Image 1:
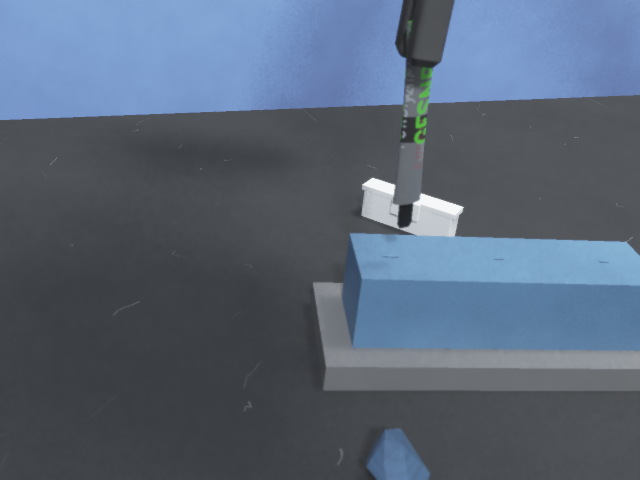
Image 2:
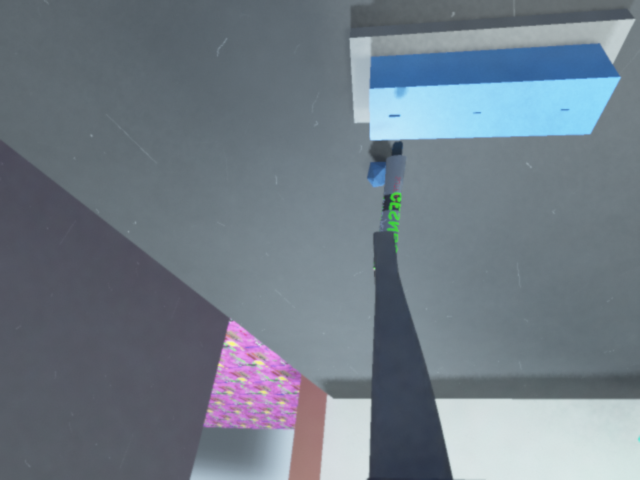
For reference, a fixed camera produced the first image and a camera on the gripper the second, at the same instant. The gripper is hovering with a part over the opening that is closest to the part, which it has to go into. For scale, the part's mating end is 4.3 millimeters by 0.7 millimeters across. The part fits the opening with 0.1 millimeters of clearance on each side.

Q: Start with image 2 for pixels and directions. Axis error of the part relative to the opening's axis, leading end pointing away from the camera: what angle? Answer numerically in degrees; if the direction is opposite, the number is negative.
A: -6.3

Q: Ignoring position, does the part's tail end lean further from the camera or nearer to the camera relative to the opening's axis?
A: further

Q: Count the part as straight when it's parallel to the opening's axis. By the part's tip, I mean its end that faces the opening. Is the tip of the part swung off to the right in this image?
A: Yes.

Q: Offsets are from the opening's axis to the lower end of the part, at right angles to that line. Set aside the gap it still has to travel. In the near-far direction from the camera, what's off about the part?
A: It's too far from the camera.

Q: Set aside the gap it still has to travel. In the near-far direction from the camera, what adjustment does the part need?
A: Move it nearer the camera.

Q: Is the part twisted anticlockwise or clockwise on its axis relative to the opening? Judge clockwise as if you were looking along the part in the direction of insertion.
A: anticlockwise

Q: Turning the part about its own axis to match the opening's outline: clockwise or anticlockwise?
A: clockwise

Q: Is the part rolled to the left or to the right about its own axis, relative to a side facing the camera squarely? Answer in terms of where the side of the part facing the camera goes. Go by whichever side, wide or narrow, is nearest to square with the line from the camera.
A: left
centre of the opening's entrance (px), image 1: (390, 256)
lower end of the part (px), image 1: (403, 227)
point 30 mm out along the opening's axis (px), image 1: (406, 160)
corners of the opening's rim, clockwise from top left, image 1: (382, 255), (397, 255), (398, 257), (383, 257)
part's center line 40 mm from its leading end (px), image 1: (417, 92)
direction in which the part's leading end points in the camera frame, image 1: [-0.01, 0.80, 0.59]
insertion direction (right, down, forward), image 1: [-0.09, 0.87, 0.49]
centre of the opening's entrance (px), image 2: (394, 115)
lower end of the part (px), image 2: (398, 141)
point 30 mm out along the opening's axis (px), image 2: (395, 166)
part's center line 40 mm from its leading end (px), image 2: (389, 225)
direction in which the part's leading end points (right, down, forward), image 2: [0.17, -0.86, 0.47]
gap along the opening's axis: 11.7 mm
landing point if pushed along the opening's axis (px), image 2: (397, 123)
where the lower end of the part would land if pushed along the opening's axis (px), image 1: (397, 263)

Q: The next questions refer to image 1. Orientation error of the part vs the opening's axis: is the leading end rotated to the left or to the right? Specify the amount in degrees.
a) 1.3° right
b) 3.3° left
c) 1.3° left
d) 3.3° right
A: d
